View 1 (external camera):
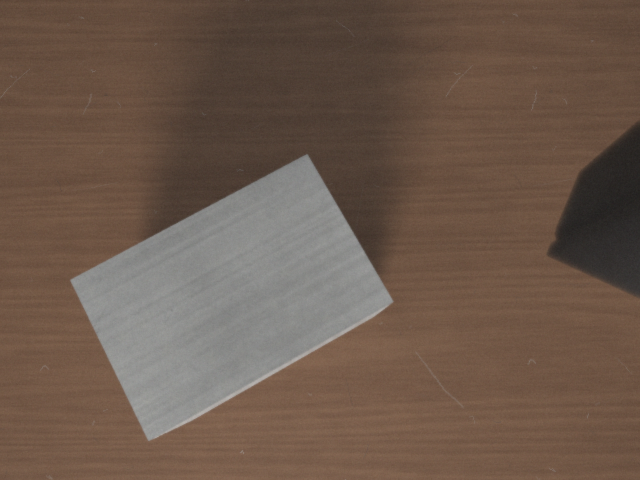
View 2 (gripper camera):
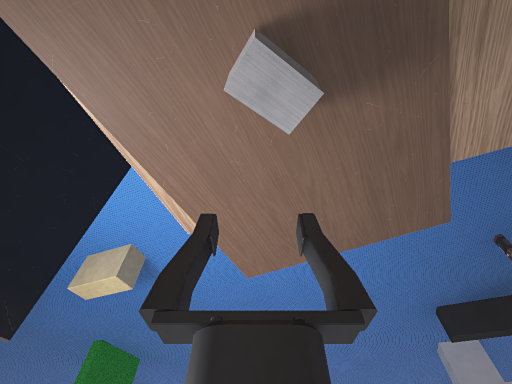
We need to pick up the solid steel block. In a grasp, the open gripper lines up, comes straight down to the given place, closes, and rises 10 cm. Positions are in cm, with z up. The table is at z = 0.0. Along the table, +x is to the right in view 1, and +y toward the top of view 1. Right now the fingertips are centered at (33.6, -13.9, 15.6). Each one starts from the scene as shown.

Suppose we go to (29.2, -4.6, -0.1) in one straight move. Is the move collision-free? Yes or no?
No

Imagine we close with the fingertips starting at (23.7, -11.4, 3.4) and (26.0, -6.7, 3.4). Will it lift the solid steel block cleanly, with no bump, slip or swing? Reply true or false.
false

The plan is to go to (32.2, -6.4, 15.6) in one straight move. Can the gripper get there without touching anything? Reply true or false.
true

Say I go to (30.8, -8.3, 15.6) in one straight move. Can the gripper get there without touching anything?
Yes.

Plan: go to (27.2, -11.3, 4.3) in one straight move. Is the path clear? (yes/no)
no

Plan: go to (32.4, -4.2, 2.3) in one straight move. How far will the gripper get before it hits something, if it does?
About 12.7 cm
